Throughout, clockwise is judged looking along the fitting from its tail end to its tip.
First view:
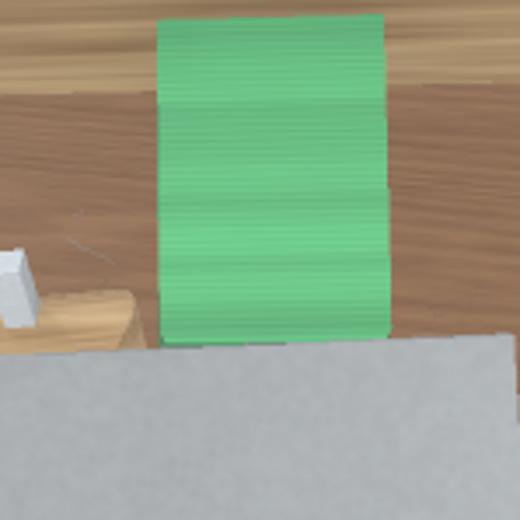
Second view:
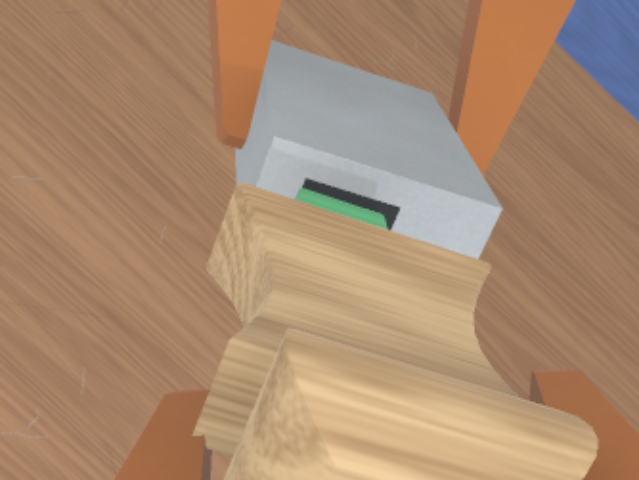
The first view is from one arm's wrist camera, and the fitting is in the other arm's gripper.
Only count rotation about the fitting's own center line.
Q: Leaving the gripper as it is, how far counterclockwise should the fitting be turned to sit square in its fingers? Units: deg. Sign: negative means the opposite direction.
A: 24

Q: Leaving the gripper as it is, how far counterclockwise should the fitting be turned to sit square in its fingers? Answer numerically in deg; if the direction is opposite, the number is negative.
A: 24
